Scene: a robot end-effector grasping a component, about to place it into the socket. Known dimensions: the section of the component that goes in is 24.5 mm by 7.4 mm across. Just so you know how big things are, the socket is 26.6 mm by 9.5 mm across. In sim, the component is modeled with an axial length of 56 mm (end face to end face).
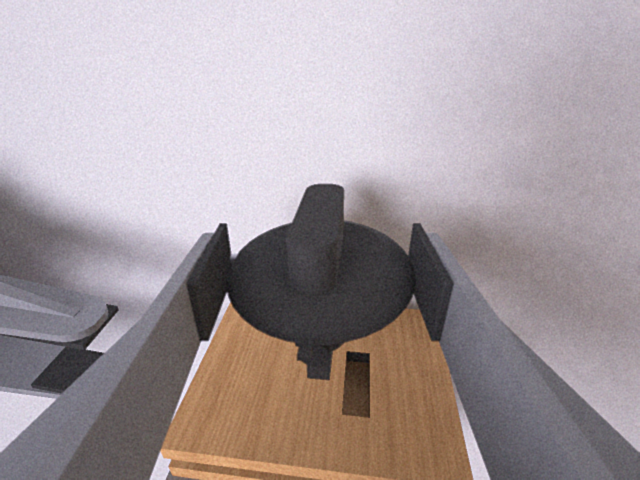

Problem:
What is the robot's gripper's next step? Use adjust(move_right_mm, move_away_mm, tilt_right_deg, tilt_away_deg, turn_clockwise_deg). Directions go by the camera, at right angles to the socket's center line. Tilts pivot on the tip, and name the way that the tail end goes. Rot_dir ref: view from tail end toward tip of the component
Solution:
adjust(12.7, -2.2, 1, -3, 0)

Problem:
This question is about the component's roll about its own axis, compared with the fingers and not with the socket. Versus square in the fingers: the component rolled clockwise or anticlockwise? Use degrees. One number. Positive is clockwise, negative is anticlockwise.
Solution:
7.0

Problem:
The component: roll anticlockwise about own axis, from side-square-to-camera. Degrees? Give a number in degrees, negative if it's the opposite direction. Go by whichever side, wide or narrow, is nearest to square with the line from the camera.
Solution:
-7.7
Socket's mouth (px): (357, 381)
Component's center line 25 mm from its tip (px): (321, 296)
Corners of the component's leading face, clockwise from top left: (317, 327), (335, 328), (329, 380), (308, 378)
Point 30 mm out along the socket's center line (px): (361, 323)
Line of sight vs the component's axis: 41.6°

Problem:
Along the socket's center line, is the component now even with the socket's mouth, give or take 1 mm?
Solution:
No
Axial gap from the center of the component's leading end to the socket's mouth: 12.6 mm
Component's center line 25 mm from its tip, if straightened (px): (322, 299)
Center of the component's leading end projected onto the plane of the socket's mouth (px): (322, 373)
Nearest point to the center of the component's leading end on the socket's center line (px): (358, 359)
